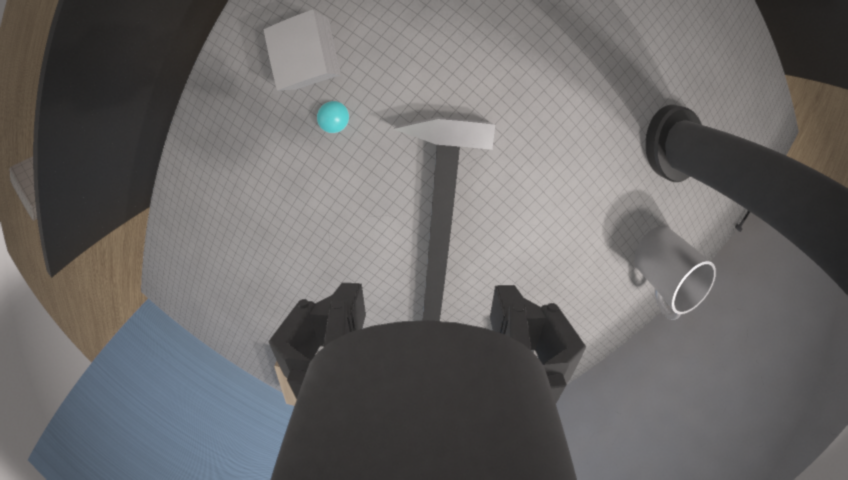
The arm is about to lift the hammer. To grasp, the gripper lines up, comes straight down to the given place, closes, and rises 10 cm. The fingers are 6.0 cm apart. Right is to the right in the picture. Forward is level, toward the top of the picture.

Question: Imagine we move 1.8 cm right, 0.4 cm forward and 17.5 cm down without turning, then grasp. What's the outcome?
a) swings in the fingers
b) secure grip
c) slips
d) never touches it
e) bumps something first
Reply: b
